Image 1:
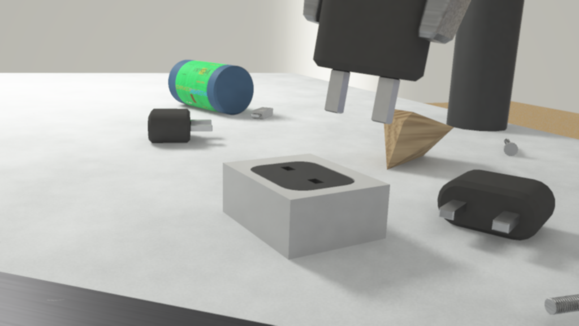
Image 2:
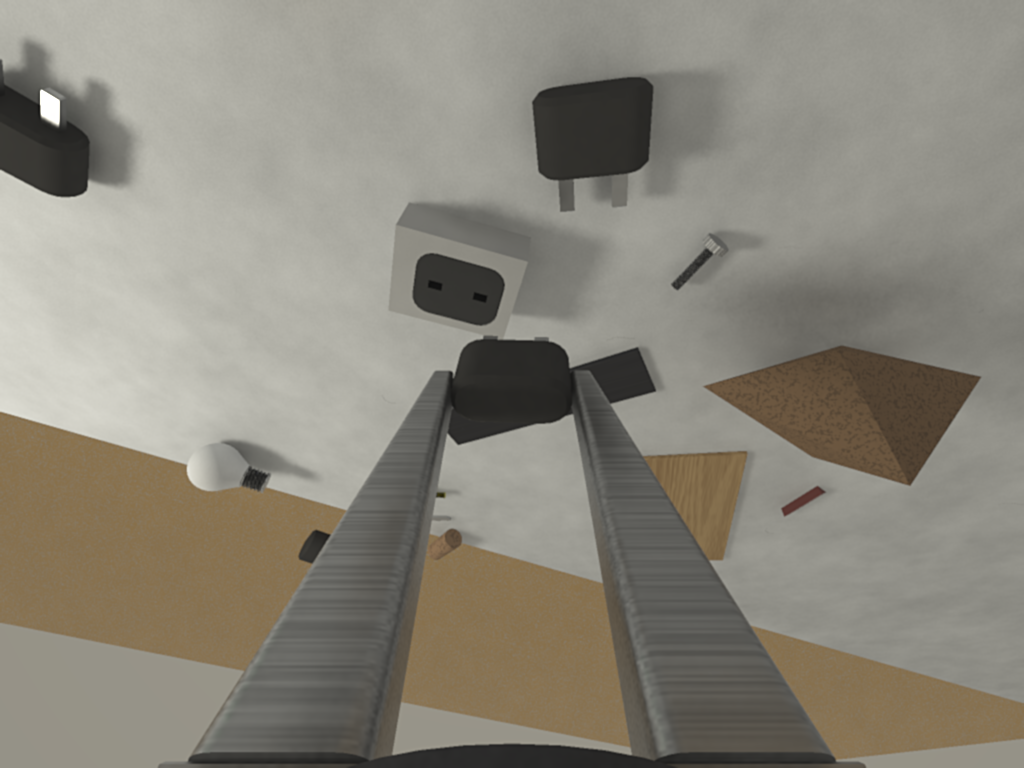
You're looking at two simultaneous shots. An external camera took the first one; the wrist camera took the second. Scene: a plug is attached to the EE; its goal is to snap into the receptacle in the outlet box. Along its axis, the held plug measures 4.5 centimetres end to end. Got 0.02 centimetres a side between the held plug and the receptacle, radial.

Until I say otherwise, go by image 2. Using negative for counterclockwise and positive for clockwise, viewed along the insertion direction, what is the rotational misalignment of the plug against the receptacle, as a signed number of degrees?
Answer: -15°
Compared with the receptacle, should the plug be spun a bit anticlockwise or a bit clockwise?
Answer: clockwise
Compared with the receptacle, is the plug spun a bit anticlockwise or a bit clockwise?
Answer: anticlockwise
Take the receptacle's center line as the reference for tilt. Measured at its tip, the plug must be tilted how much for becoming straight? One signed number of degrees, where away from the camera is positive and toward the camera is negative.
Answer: -9°
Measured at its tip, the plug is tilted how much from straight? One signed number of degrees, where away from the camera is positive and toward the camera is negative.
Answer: +9°
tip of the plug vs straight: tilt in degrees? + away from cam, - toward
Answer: +9°
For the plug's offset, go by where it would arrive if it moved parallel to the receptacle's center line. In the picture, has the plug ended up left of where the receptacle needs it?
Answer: No
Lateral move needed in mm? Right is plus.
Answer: -30.5 mm
